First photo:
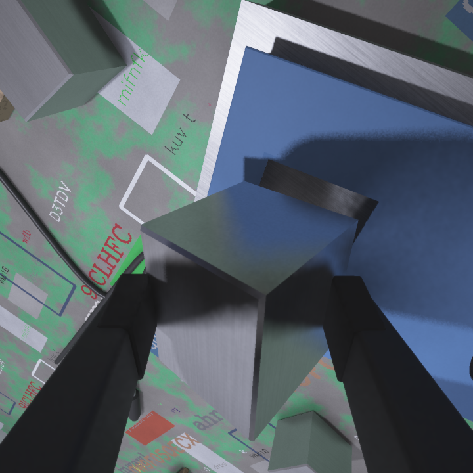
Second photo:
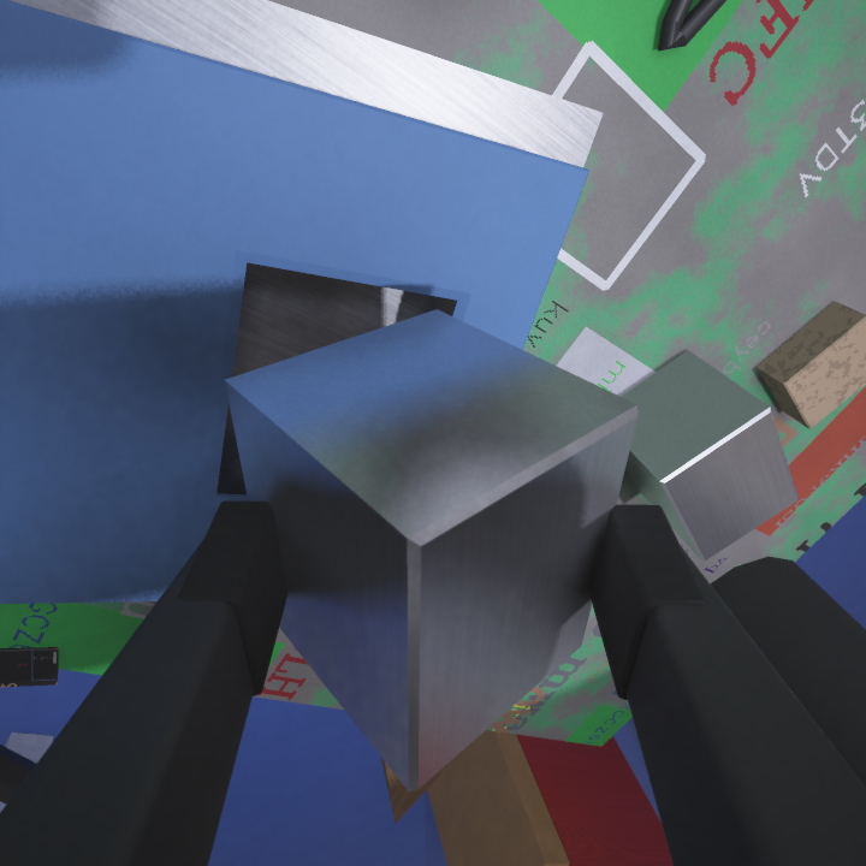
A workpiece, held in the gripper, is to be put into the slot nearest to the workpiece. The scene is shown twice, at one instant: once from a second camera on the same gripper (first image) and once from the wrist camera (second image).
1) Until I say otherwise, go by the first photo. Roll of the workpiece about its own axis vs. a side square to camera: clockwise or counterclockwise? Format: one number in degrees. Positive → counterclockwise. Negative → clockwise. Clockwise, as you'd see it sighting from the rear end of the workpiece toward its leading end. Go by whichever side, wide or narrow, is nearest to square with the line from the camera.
34.9

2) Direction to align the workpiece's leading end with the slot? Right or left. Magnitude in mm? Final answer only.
0.2 mm left

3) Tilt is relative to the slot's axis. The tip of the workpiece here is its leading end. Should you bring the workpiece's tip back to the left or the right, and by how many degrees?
The left, 24.7°

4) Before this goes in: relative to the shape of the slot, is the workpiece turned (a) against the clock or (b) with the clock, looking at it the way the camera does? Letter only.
a

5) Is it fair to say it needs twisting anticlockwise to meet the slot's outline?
No

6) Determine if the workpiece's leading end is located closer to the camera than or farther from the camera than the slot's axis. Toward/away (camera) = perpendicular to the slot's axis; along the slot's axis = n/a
Closer

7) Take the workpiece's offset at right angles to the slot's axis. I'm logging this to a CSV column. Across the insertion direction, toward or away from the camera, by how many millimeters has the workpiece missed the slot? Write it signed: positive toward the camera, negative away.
1.3
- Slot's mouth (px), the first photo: (295, 238)
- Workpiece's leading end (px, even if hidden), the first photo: (288, 265)
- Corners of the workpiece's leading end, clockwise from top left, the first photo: (248, 183), (355, 220), (327, 344), (243, 295)
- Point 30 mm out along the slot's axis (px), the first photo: (280, 290)
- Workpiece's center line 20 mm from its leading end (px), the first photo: (248, 296)
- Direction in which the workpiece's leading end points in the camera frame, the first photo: [0.66, -0.38, 0.65]
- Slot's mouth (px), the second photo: (333, 403)
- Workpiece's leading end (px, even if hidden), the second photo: (348, 465)
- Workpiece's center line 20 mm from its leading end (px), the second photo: (423, 527)
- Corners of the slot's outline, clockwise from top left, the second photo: (247, 264), (458, 301), (396, 506), (216, 498)
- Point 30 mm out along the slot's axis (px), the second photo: (361, 498)
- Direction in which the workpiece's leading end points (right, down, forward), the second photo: [-0.65, -0.44, 0.62]
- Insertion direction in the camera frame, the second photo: [-0.27, -0.53, 0.80]
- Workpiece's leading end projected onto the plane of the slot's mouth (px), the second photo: (332, 409)
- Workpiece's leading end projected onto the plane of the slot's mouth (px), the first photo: (296, 235)

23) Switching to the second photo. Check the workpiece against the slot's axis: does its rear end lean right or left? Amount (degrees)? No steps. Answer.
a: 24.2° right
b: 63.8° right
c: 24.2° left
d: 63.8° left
a

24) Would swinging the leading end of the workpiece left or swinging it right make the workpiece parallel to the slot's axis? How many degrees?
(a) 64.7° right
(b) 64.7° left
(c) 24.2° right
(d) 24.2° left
c
